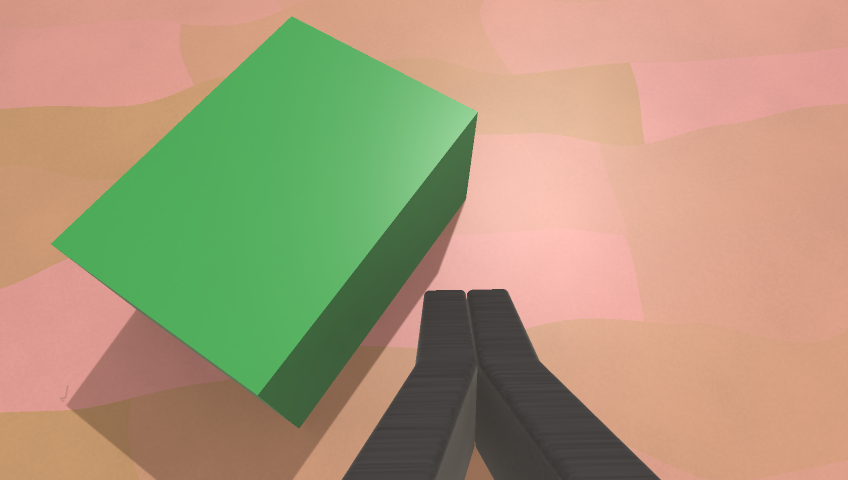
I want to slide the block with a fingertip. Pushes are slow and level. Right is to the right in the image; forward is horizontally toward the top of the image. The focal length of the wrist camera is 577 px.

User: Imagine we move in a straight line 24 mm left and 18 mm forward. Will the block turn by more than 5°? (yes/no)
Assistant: no

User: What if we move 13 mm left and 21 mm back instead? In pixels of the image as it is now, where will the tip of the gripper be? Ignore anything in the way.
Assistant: (404, 436)
